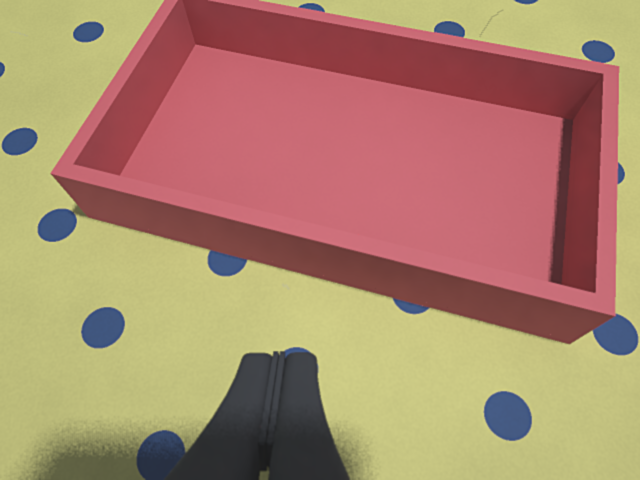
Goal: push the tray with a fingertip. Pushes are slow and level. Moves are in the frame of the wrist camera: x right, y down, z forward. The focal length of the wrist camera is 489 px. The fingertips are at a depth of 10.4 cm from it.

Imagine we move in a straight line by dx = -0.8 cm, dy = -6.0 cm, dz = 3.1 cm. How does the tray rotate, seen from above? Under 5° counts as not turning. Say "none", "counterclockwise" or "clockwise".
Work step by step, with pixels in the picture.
The push goes from [279, 362] to [258, 119].
In the picture, it goes mostly up.
The center of mass is at [348, 152]. Projected to the push's height, it's at [349, 136].
The push's line passes left of the center of mass.
Pushing up, left of the center of mass, turns it clockwise.
Answer: clockwise

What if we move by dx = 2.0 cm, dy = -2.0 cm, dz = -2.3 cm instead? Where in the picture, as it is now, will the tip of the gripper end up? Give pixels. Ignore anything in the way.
[391, 278]

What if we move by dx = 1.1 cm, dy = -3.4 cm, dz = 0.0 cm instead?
[330, 202]

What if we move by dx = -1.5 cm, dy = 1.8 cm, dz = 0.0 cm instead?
[207, 447]
